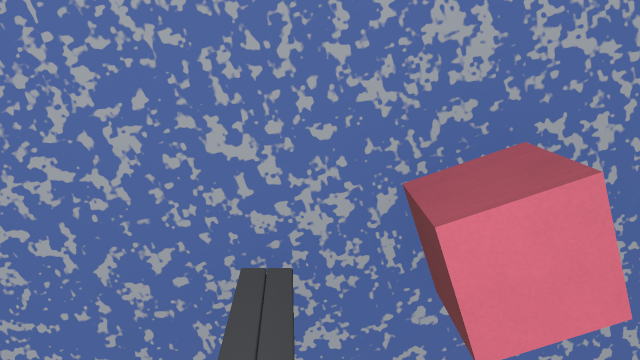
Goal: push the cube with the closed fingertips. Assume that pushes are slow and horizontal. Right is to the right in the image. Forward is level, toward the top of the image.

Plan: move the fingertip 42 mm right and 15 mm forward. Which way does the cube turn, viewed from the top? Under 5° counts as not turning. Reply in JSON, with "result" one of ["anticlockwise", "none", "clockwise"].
{"result": "none"}
